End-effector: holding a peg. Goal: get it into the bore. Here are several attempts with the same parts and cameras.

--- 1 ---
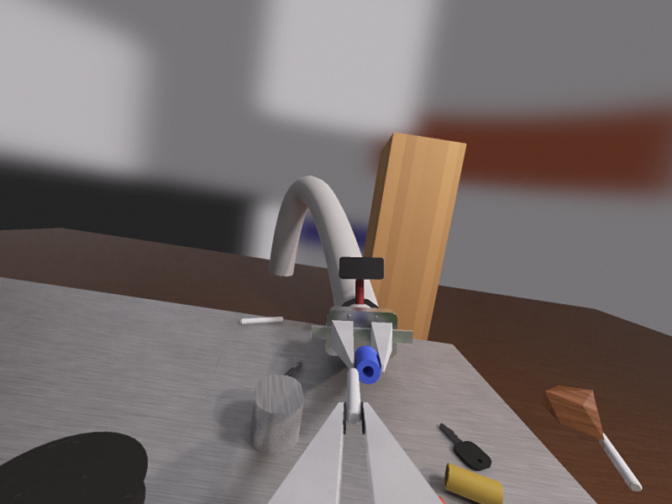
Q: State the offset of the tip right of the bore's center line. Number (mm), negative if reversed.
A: -12.6

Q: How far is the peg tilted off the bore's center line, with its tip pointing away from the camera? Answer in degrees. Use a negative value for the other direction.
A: 0

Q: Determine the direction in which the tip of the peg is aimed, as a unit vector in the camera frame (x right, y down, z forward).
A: [0.05, 0.06, 1.00]

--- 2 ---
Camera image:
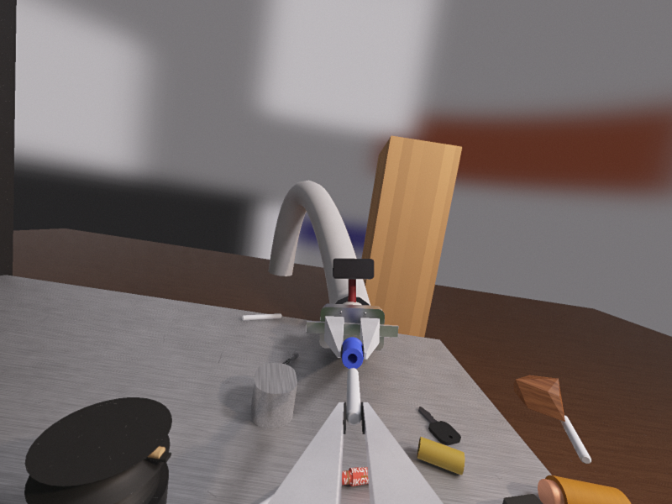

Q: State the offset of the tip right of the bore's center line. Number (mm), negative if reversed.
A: 0.0

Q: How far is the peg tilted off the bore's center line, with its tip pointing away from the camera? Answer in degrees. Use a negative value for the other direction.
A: 0

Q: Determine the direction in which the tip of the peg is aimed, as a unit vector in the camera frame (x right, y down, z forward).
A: [0.05, 0.06, 1.00]

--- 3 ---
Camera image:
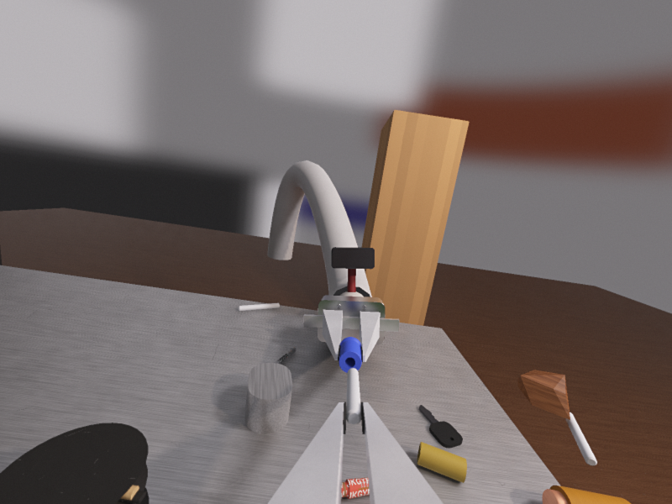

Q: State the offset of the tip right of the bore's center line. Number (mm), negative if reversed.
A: 2.2

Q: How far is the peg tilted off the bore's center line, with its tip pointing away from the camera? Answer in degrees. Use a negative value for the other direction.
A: 5

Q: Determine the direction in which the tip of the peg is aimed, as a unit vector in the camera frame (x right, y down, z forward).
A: [0.05, 0.06, 1.00]

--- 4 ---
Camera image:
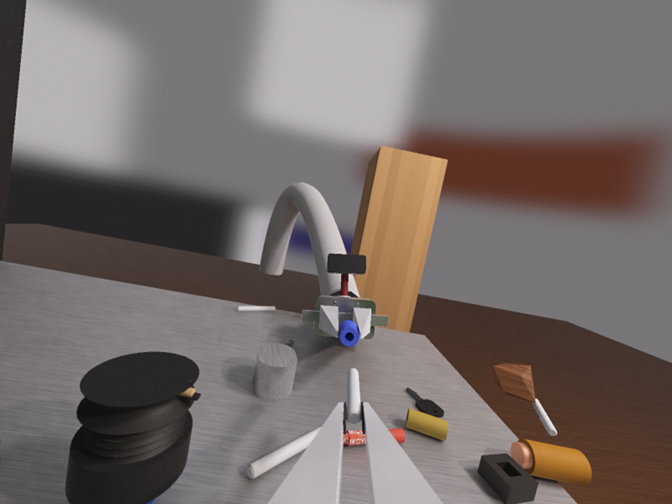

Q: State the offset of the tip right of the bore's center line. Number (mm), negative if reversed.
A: -0.5

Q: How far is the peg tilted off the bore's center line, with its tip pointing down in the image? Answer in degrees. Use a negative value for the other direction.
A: -2

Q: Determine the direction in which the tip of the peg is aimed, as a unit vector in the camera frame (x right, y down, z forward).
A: [0.05, 0.06, 1.00]

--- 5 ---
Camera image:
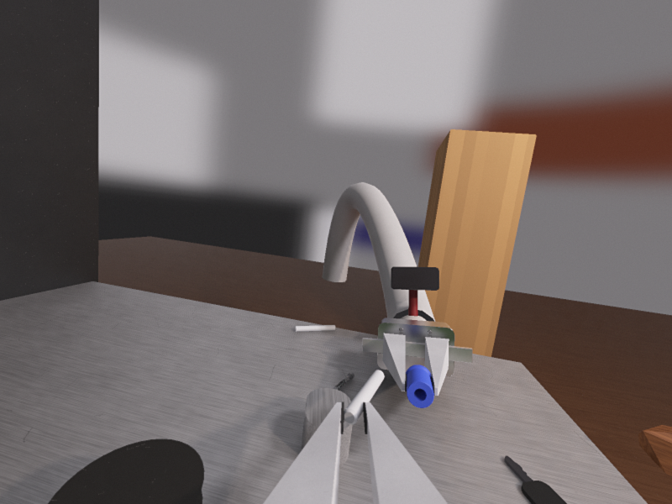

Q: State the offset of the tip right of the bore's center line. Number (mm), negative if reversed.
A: -32.2

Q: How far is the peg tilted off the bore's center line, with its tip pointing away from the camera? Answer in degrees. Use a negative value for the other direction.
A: -1

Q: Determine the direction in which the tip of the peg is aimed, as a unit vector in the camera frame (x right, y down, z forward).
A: [0.38, 0.05, 0.92]

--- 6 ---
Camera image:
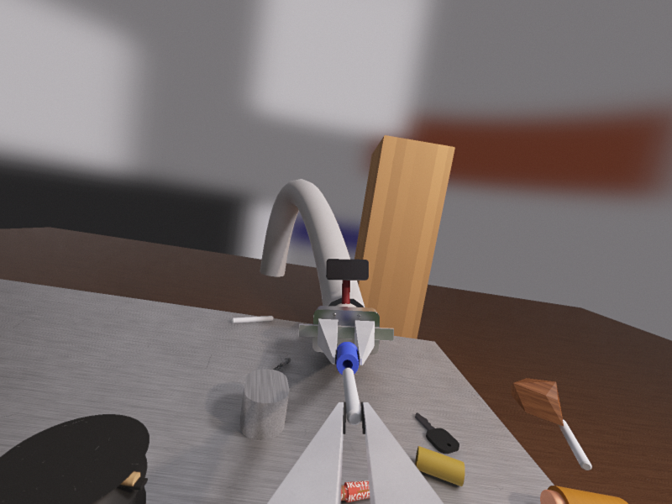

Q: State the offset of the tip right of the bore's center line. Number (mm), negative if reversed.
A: 0.0

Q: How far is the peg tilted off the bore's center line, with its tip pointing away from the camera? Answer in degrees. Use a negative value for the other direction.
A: 0

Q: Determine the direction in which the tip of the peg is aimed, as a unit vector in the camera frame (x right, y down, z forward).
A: [-0.01, 0.06, 1.00]

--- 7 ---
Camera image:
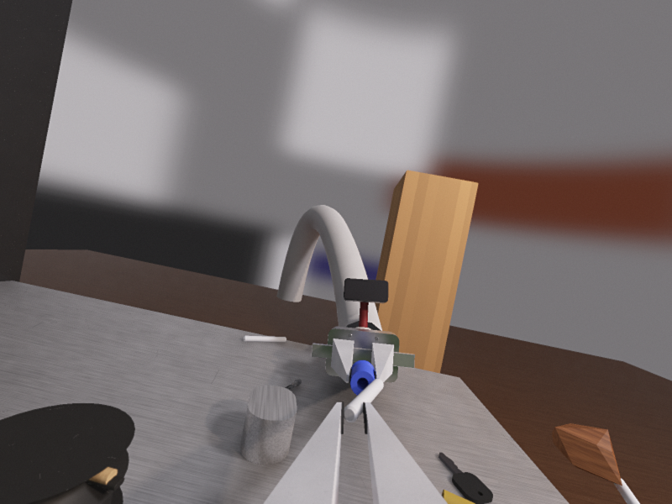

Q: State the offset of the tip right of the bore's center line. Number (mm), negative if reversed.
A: 12.4

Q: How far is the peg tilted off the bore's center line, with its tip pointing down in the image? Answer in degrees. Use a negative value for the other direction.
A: 0

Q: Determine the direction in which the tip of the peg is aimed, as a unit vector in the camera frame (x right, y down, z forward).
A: [0.37, 0.17, 0.91]

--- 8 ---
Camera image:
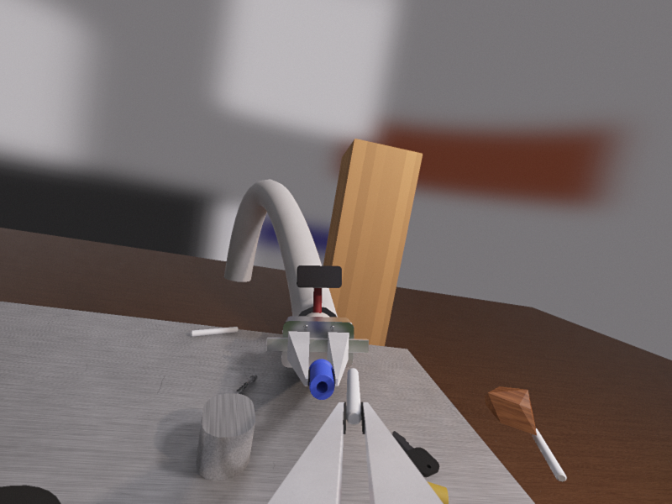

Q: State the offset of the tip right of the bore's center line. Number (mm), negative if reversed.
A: 26.6

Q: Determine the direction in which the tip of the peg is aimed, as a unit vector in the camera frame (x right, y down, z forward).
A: [0.05, 0.06, 1.00]
